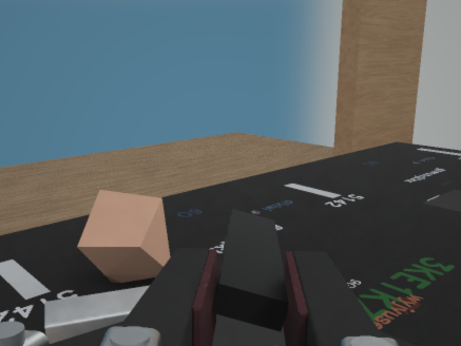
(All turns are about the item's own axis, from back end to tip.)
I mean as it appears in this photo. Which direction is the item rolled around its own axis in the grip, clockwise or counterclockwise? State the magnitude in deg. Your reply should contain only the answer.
14.3° clockwise

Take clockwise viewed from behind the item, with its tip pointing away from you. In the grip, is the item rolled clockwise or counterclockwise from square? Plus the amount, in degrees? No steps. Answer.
14.3° clockwise
